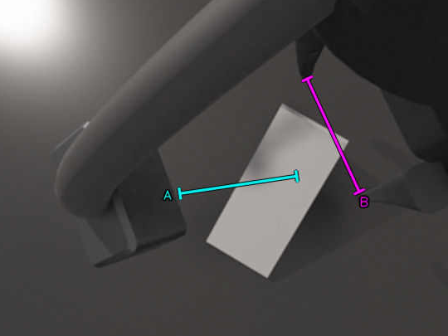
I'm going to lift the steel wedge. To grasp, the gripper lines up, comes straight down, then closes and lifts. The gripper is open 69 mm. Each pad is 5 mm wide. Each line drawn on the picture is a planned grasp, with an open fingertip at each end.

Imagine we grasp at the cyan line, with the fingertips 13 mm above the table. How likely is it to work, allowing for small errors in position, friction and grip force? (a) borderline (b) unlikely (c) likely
b
